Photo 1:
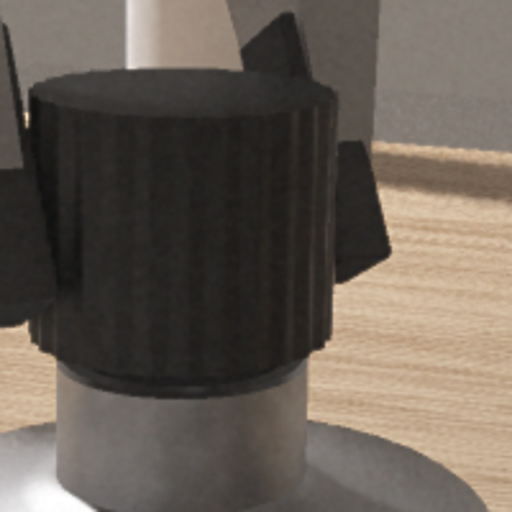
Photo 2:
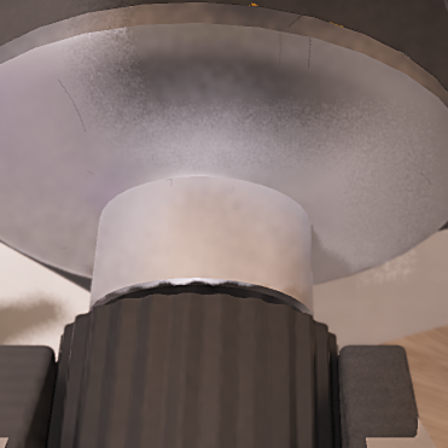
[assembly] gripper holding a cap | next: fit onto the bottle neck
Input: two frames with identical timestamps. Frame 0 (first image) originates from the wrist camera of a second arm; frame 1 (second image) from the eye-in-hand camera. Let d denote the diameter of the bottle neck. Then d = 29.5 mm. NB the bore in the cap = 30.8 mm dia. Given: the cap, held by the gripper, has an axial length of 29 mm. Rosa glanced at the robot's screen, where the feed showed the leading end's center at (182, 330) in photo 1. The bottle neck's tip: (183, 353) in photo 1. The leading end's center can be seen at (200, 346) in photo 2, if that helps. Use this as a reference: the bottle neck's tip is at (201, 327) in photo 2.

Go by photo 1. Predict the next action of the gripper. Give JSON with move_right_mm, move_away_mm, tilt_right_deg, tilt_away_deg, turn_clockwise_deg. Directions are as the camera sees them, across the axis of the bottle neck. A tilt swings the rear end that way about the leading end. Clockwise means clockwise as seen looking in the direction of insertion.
{"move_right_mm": 0.2, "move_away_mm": -0.4, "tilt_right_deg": 0, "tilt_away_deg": 0, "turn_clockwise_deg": 0}
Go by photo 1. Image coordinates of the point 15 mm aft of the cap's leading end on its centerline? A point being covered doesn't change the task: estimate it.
(184, 206)
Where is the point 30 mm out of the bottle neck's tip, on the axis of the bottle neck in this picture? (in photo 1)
(188, 103)
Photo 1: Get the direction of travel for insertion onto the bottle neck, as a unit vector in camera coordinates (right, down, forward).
[-0.04, 0.98, 0.18]
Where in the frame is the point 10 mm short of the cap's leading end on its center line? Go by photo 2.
(196, 427)
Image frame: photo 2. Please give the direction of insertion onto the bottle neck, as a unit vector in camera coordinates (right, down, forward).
[0.00, -0.81, 0.58]
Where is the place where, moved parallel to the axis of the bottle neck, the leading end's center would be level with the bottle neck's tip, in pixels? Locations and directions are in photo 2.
(201, 326)
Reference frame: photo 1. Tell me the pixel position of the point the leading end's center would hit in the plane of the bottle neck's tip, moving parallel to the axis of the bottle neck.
(182, 352)
